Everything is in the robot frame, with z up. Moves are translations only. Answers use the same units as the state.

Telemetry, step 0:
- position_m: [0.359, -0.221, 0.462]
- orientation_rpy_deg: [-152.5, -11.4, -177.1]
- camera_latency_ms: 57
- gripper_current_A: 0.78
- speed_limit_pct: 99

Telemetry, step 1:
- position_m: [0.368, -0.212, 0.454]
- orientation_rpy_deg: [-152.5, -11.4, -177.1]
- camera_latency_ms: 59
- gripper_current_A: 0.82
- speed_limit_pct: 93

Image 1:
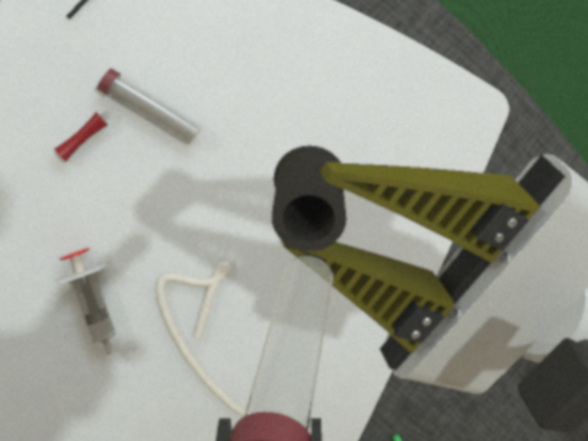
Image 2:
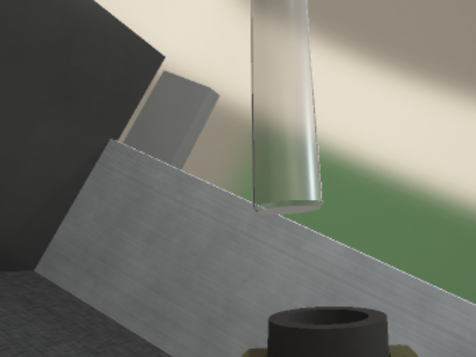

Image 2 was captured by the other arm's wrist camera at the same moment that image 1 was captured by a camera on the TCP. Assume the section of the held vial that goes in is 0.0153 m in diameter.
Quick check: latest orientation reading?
[-152.5, -11.4, -177.1]
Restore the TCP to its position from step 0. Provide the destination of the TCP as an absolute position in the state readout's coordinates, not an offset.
[0.359, -0.221, 0.462]
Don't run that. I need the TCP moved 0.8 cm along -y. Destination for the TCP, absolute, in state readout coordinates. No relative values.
[0.368, -0.220, 0.454]
